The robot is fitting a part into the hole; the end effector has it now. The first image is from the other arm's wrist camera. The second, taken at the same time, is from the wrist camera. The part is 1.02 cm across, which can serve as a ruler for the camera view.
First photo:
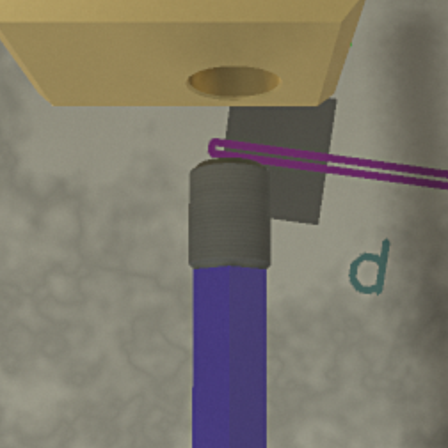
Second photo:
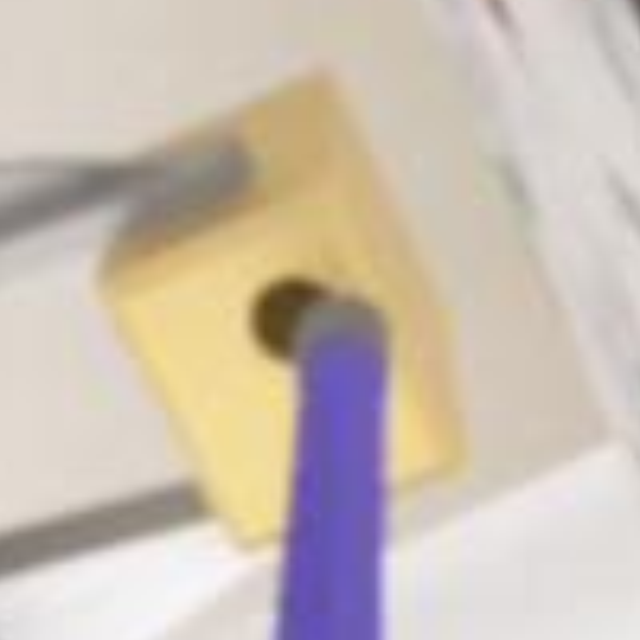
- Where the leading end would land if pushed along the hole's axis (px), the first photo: (230, 100)
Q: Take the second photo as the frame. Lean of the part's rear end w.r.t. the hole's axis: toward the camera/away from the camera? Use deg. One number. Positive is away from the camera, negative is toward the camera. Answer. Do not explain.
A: +1
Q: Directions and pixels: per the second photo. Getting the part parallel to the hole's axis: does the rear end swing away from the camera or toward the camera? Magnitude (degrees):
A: Toward, 1 degree
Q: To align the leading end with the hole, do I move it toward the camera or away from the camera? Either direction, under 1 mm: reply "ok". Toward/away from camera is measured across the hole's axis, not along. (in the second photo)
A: Away
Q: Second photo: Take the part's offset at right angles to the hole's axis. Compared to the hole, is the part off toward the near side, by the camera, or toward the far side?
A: Toward the near side, 2 mm.
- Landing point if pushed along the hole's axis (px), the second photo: (343, 306)
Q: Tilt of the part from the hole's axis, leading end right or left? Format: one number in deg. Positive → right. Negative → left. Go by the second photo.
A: +2
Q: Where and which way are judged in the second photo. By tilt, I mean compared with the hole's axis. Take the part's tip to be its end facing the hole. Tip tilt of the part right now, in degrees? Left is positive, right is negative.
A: -2°
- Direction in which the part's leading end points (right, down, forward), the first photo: [0.00, -1.00, 0.05]
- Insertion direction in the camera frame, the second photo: [0.05, -0.45, 0.89]
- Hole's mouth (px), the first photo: (234, 84)
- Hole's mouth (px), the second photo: (295, 321)
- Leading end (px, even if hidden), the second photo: (344, 333)
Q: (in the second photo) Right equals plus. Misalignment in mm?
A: 5 mm
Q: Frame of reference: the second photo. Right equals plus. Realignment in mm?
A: -5 mm
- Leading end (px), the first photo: (230, 167)
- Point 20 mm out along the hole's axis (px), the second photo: (293, 390)
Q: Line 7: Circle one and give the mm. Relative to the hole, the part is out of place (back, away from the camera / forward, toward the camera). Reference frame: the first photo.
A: Back, away from the camera, 6 mm
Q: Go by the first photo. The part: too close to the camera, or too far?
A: Too far
